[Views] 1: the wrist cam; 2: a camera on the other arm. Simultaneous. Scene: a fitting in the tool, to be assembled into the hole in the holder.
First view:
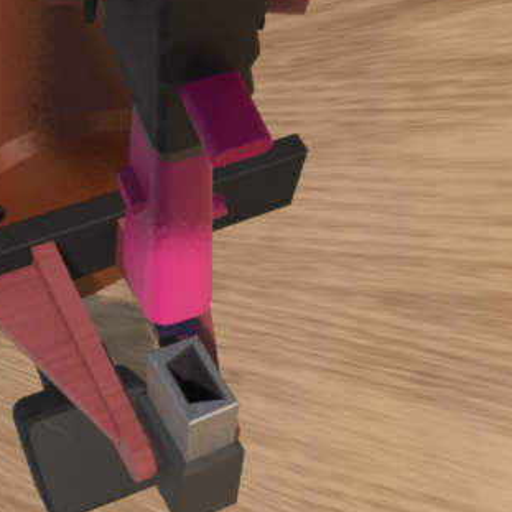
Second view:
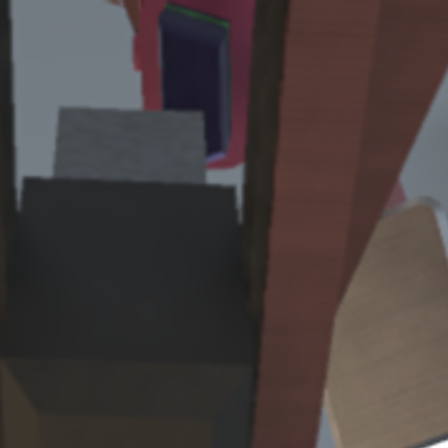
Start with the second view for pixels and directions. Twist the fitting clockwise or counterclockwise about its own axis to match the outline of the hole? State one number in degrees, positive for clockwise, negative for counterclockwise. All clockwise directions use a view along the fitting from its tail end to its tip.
-5
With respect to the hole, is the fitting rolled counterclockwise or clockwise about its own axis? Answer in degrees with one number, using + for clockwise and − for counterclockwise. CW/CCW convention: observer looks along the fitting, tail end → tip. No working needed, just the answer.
5
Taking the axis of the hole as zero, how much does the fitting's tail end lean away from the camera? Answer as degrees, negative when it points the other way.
12
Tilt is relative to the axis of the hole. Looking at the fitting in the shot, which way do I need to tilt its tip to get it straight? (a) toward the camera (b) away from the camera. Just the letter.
b
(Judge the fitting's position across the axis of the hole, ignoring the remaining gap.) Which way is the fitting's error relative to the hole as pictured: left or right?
Right
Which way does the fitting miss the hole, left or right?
right
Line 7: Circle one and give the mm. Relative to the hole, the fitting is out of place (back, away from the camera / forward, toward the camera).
Forward, toward the camera, 1.0 mm
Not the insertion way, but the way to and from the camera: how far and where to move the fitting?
1.0 mm farther from the camera
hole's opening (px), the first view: (192, 377)
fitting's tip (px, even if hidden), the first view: (165, 311)
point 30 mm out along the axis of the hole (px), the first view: (200, 258)
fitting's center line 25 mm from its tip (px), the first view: (168, 226)
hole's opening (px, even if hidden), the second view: (129, 228)
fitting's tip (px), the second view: (191, 102)
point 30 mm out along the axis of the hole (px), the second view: (131, 60)
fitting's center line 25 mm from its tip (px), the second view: (209, 53)
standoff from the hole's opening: 18.8 mm
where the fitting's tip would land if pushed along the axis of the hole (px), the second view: (197, 213)
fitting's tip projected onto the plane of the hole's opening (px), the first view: (164, 381)
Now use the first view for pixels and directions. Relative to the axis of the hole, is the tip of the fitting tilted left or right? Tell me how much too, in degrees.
1 deg left
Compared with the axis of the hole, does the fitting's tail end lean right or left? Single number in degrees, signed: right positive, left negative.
1
